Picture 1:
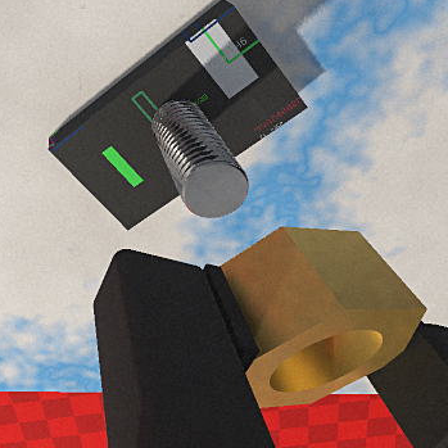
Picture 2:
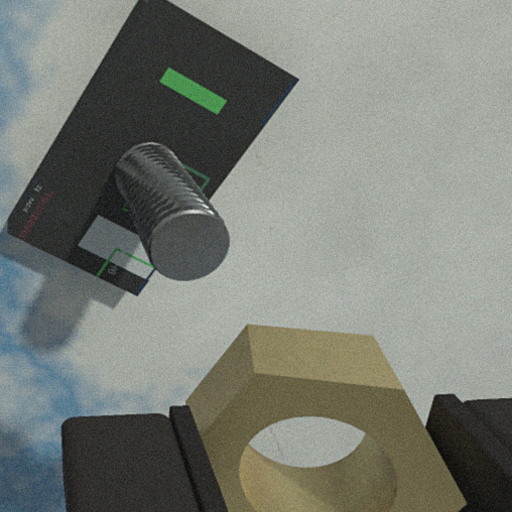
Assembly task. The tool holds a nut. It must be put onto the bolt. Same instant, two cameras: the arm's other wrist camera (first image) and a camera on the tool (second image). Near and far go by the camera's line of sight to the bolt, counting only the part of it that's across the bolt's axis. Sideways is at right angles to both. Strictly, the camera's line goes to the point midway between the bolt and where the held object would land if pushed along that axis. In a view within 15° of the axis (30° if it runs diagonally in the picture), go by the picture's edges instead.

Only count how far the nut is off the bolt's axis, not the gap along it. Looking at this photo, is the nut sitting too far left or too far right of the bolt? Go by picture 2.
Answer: It's sitting too far right.

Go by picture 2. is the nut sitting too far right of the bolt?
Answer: yes

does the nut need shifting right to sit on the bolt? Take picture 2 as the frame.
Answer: no

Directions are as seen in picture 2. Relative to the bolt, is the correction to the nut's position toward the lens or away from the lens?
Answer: Toward the lens

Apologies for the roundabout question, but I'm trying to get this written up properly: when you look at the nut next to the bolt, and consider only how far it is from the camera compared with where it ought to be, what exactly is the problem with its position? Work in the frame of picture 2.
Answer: It's too far from the camera

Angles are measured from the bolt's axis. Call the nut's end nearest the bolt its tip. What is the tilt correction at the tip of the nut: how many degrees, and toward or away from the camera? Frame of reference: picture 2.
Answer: 17° toward the camera

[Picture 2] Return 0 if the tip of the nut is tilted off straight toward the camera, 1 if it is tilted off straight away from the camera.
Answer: 1

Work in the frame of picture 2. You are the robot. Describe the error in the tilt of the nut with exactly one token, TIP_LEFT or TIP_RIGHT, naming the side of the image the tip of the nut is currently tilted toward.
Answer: TIP_RIGHT

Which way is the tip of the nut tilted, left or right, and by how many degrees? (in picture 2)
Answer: Right, 9 degrees
